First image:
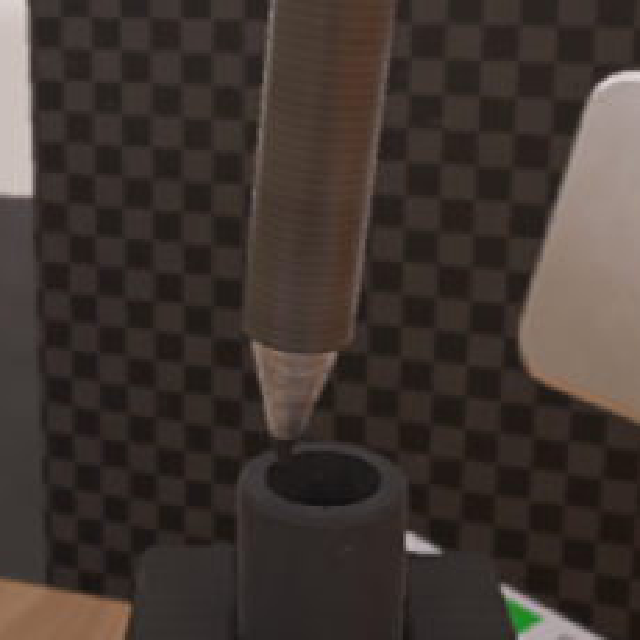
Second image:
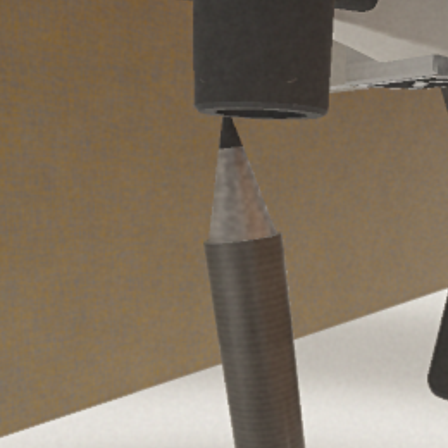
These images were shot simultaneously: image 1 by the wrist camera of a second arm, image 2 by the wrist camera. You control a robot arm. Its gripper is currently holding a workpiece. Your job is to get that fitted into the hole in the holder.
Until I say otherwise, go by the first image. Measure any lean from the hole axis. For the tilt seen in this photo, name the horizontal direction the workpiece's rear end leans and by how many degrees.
Right, 5°
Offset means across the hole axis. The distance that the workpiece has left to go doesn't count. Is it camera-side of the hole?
No.
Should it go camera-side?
Yes.
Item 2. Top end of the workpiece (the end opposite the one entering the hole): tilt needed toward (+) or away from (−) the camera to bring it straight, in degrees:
-7°
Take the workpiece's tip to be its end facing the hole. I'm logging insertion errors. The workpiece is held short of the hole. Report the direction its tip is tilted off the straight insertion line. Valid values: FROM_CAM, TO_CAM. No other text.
FROM_CAM
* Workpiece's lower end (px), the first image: [282, 462]
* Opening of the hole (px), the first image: [322, 477]
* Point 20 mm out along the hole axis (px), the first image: [328, 201]
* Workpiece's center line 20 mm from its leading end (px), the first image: [310, 203]
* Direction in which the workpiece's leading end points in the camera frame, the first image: [-0.10, 0.95, 0.30]
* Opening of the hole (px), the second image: [261, 114]
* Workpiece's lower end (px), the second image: [226, 116]
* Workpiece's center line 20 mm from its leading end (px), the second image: [254, 328]
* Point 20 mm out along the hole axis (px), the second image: [255, 331]
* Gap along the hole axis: 0.2 mm
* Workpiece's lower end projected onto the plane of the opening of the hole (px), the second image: [226, 114]
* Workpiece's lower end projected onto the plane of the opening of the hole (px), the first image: [282, 465]
